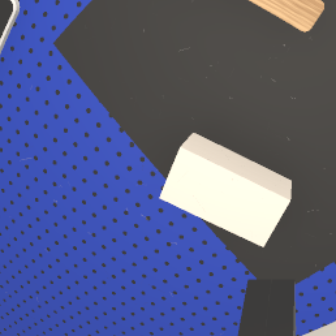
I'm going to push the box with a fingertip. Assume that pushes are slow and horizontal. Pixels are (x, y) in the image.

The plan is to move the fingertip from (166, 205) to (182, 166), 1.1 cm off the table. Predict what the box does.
It slides, and turns clockwise by about 25° (seen from above).
